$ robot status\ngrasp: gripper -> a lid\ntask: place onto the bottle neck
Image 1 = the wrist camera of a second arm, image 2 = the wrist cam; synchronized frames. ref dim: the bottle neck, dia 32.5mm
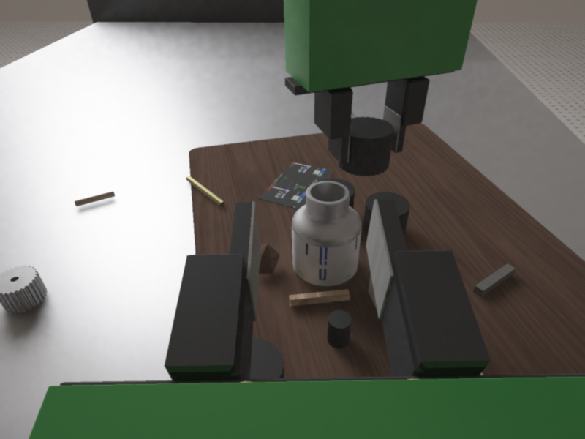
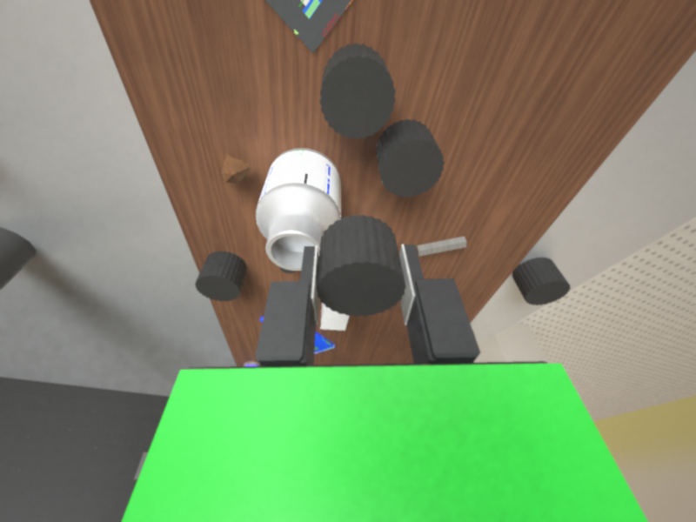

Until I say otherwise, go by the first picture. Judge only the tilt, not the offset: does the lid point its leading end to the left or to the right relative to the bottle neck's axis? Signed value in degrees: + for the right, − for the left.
0.3

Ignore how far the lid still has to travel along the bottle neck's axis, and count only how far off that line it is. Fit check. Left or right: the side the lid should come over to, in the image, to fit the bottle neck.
Left

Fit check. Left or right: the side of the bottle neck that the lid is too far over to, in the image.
Right

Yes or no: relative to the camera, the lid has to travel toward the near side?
Yes

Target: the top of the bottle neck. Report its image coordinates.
[327, 191]

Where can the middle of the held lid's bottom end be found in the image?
[363, 163]

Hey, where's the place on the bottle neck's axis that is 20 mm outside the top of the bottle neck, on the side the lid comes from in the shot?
[328, 168]

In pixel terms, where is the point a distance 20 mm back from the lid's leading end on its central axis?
[365, 140]

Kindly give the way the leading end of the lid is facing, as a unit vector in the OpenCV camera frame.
[0.02, 0.81, 0.59]

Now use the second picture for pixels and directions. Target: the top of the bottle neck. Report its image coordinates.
[294, 253]

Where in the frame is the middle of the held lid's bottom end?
[357, 245]

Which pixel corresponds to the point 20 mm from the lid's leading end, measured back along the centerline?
[359, 274]

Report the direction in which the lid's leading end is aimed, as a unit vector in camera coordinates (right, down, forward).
[-0.01, -0.72, 0.70]

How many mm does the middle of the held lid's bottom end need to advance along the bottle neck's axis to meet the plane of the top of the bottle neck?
9 mm

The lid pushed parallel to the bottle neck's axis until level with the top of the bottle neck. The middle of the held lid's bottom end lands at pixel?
[357, 233]

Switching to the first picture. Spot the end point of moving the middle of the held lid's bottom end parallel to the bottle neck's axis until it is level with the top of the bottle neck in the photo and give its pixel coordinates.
[362, 173]
